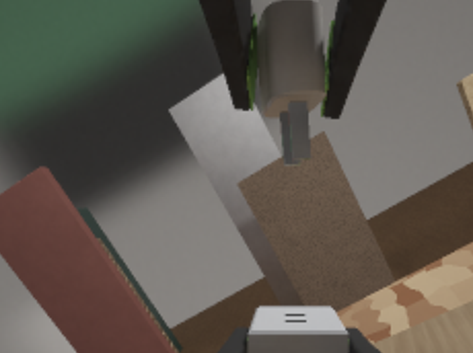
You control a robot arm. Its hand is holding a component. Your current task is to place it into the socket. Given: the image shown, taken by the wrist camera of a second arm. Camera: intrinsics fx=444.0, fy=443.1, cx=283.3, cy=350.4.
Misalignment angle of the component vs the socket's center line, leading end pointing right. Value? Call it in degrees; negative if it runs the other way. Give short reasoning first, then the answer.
Leading end at (297, 162)
30 mm back along its center line: (289, 66)
If it were straight, that would be at (297, 66)
The difference has a component of 8.1 px left
At about 3.0 px/mm, that's 8.1 / 3.0 = 2.7 mm
Its back end leans asin(2.7 / 30) = 5° that way, so its leading end points right
So: +5
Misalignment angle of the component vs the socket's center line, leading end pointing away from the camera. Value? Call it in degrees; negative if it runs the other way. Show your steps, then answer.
If it were straight, the component would be seen about 97° from end-on
It's seen about 97° from end-on
Its back end leans 97 - 97 = 0°
So: 0
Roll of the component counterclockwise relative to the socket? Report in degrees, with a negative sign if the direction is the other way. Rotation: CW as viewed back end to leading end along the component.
+13
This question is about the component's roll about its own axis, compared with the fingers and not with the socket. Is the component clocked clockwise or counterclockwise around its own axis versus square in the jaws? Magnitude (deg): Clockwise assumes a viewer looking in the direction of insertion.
counterclockwise, 14 degrees
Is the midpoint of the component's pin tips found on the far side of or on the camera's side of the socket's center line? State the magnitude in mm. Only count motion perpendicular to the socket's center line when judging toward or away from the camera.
Unclear from this view: probably between 12.0 mm to the camera's side and 6.0 mm to the far side. A closer look or another angle would help.
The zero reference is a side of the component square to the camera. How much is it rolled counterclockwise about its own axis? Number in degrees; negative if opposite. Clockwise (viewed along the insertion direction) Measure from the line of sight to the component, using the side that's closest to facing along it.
+15
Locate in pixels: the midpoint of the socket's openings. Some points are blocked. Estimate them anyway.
(295, 317)
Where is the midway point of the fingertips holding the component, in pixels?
(289, 86)
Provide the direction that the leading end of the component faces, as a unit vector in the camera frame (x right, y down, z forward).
[0.09, 0.96, 0.27]
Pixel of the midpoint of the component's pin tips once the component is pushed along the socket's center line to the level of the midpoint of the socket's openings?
(295, 320)
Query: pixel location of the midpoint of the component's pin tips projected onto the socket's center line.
(296, 164)
